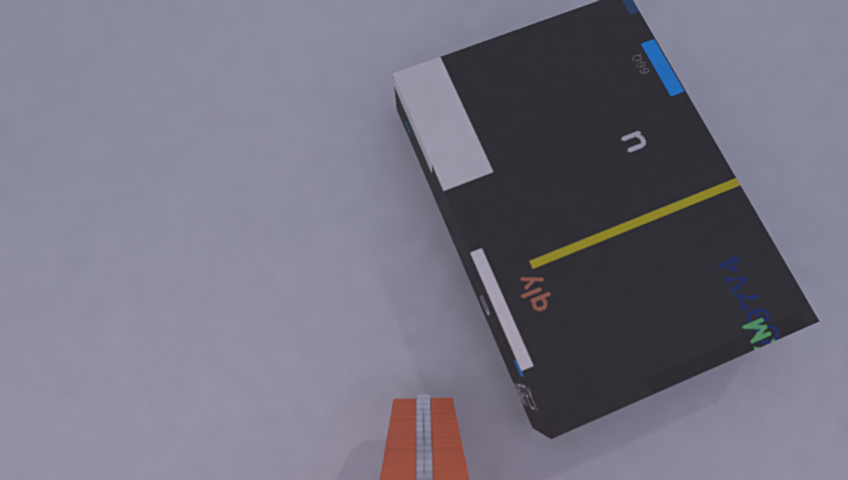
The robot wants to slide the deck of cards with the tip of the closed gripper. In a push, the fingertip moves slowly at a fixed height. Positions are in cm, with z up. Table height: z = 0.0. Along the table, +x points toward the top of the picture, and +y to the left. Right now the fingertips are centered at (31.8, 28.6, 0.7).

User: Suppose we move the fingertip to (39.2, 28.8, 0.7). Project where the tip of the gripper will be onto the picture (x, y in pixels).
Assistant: (417, 121)

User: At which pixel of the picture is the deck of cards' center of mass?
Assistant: (581, 202)

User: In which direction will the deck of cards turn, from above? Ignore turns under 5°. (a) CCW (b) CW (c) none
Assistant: b
